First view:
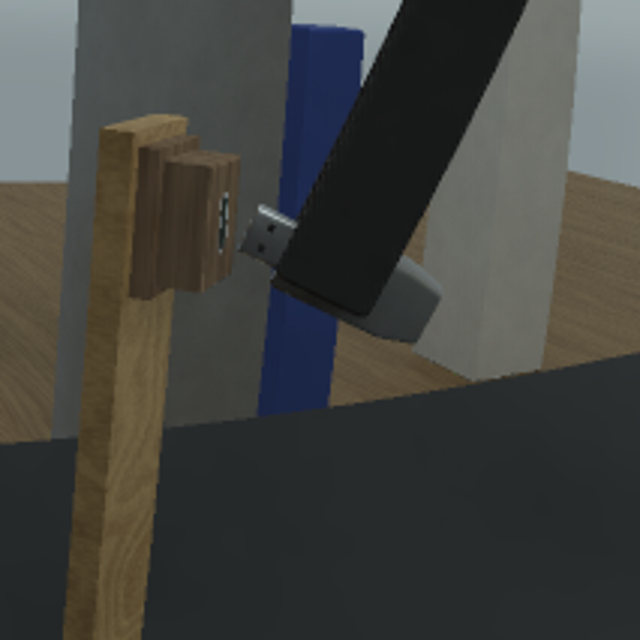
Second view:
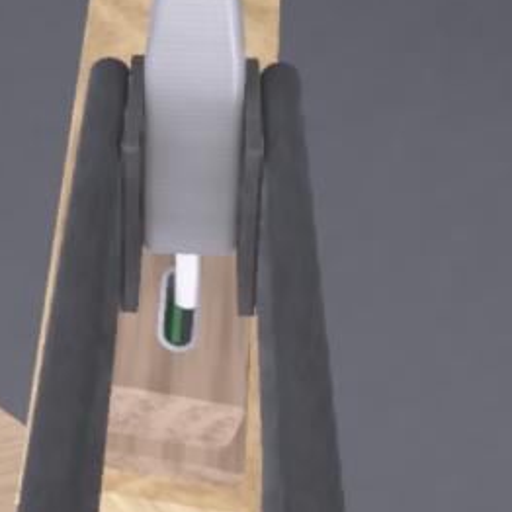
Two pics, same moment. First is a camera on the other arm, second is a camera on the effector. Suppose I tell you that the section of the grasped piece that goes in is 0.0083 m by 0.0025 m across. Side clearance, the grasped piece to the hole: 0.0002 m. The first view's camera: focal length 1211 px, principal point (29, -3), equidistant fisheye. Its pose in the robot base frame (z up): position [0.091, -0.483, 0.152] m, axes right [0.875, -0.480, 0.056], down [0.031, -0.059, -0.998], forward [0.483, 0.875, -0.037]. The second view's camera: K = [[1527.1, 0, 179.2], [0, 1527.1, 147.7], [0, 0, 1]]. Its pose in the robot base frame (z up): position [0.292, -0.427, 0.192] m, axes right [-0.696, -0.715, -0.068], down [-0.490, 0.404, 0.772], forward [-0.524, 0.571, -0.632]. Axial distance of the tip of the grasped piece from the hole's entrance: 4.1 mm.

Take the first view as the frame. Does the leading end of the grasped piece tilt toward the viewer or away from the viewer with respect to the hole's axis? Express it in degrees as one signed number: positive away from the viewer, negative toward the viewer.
-17

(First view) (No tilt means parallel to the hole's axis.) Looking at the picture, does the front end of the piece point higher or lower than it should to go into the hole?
higher
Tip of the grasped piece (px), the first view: (247, 226)
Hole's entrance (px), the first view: (223, 223)
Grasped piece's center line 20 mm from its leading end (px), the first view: (362, 282)
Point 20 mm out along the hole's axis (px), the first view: (346, 239)
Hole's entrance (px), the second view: (179, 308)
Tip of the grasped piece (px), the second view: (188, 284)
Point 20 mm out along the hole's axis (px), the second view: (230, 185)
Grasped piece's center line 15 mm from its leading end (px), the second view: (192, 144)
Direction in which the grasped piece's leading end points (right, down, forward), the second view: [-0.02, 0.87, 0.49]
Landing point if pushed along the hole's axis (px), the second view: (179, 307)
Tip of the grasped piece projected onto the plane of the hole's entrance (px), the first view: (223, 223)
